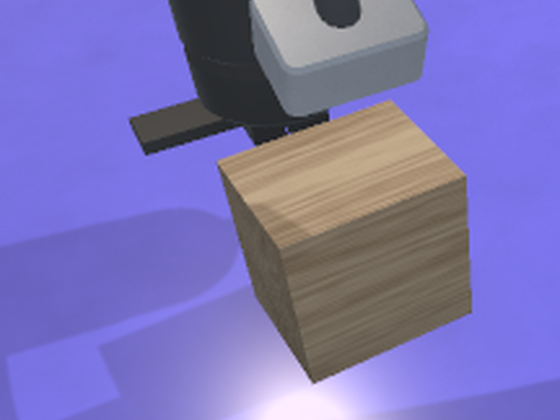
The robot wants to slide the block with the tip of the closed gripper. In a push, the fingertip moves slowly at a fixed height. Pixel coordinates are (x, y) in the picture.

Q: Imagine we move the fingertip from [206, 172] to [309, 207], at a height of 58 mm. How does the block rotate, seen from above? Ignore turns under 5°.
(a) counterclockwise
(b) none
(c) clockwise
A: a
